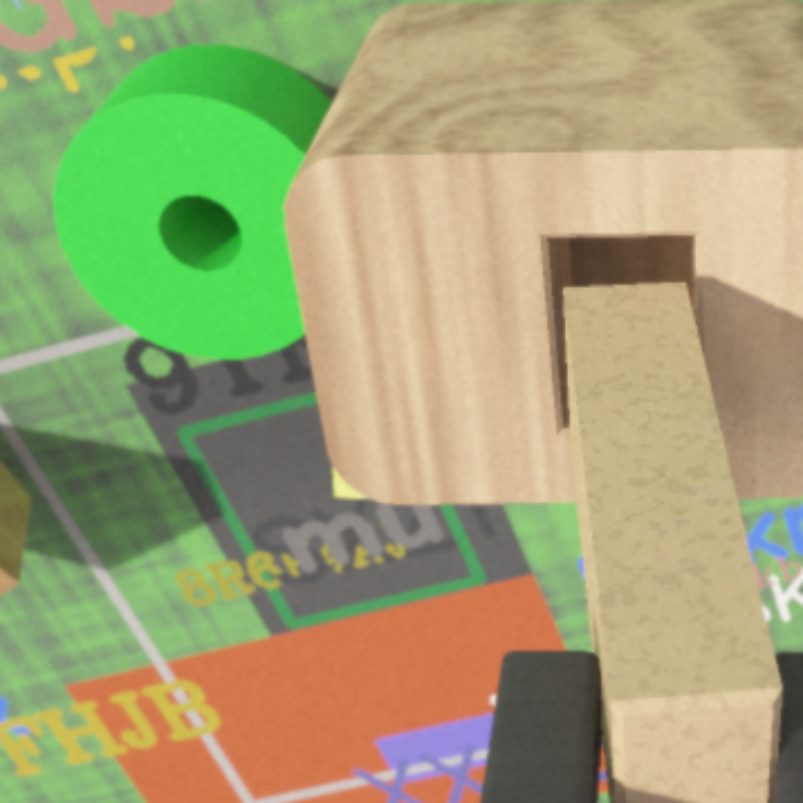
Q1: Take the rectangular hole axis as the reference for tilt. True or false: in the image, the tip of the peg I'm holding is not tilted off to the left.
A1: False

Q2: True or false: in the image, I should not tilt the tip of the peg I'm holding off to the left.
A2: True

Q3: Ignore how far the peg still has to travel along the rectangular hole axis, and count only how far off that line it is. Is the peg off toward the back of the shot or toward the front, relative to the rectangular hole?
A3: Toward the back

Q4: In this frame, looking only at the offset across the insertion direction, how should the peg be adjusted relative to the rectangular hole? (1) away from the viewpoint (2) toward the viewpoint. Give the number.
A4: 2

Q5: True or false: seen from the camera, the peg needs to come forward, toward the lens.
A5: True

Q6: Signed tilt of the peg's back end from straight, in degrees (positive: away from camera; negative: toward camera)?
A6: +2°

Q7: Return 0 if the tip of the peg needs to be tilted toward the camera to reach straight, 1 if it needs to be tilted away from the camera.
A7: 1

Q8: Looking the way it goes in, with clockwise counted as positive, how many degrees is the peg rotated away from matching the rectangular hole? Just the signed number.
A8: +2

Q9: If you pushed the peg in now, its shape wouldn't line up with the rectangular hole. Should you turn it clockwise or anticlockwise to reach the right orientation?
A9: Turn it anticlockwise.

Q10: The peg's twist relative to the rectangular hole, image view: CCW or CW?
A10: CW
